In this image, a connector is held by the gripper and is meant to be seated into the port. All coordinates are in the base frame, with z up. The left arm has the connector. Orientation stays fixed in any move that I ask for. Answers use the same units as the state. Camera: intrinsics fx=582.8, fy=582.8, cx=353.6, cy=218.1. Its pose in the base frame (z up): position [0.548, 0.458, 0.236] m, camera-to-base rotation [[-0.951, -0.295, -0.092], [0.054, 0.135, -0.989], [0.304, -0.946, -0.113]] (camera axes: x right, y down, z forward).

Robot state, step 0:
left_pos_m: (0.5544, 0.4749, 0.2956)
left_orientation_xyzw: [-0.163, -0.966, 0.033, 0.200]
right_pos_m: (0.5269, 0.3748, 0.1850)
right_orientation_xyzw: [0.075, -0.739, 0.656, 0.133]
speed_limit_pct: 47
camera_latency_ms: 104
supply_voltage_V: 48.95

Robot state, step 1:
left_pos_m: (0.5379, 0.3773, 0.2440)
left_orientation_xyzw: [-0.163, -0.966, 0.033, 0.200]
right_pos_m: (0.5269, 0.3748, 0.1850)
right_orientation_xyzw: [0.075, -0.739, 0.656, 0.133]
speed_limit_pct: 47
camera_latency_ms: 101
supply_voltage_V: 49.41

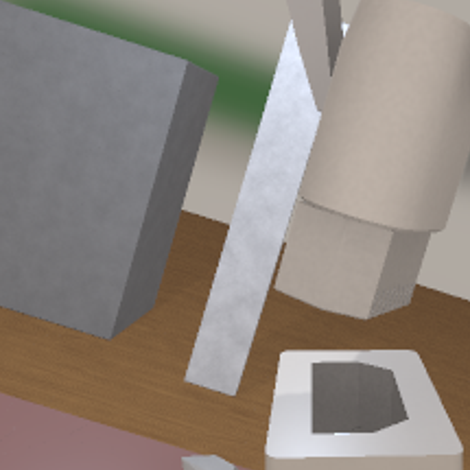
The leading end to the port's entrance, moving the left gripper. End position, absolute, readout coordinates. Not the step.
(0.5333, 0.3802, 0.2314)
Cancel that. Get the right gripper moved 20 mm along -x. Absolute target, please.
(0.5069, 0.3748, 0.1850)
